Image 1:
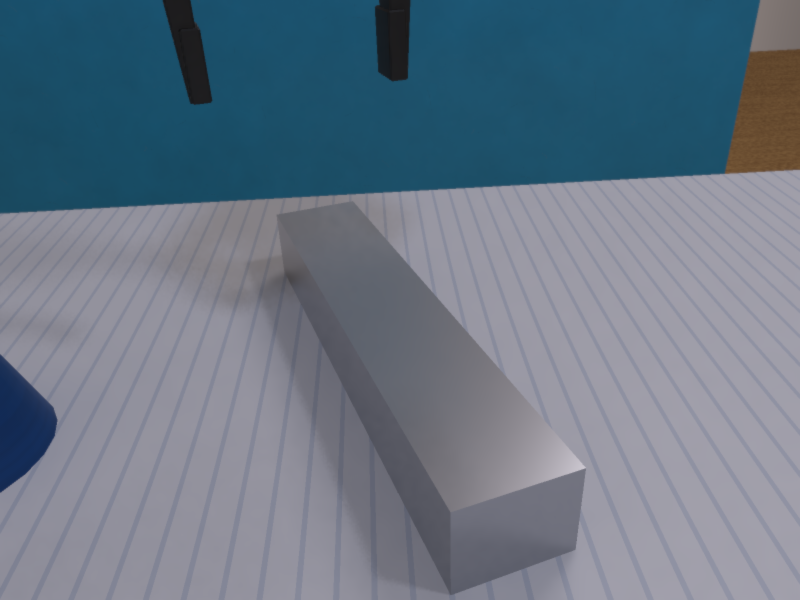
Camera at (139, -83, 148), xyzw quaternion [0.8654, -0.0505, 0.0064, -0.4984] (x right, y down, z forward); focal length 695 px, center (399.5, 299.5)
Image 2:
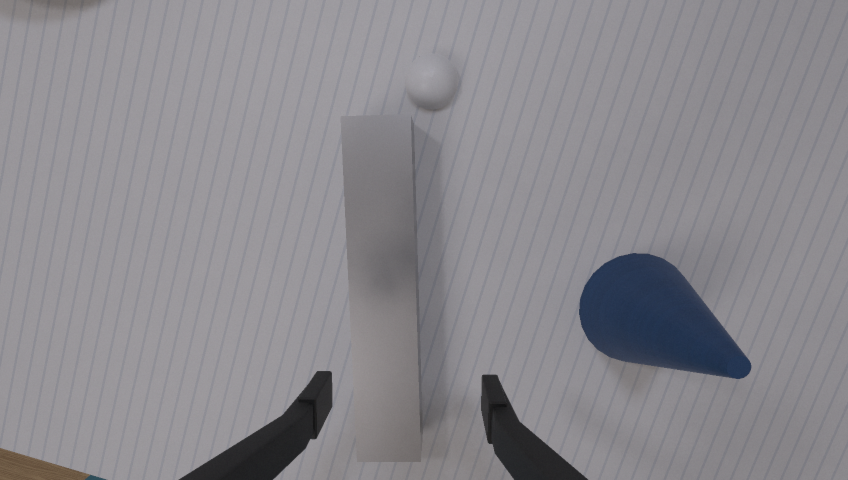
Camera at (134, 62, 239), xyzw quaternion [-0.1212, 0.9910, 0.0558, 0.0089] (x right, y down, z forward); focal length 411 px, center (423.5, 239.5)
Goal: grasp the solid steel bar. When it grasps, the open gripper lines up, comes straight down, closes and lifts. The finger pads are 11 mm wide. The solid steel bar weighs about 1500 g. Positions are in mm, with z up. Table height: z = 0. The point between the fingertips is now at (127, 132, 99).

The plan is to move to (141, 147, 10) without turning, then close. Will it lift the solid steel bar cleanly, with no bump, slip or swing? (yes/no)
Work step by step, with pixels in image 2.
Open fingertips: (342, 335) and (434, 336)
Their height above the table: 10 mm
Way in: clear.
The fingers overlap it by 18 mm from their tips.
Width at the pads: 35 mm
Once gripped, the pads press on it head-on.
Weight: about 1500 g
Center of mass: (385, 290), 28 mm horizontally from the middle of where it's gripped
That's more twist than the pads can resist.
Answer: no

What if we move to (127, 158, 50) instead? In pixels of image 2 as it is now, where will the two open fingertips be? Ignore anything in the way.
(346, 391) and (456, 394)

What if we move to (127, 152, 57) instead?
(346, 386) and (460, 389)

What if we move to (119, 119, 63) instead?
(377, 328) and (497, 330)

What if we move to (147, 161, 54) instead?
(304, 389) and (415, 392)

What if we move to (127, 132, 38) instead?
(363, 332) and (468, 333)

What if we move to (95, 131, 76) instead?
(423, 380) and (552, 383)

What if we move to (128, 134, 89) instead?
(335, 380) and (474, 383)

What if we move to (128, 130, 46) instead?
(360, 333) and (469, 335)
